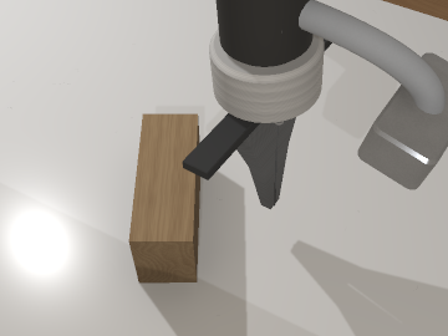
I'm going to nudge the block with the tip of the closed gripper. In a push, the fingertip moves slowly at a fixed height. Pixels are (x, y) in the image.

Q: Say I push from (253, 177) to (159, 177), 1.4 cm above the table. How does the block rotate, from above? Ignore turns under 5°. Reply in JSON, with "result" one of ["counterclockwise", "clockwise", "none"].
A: {"result": "counterclockwise"}
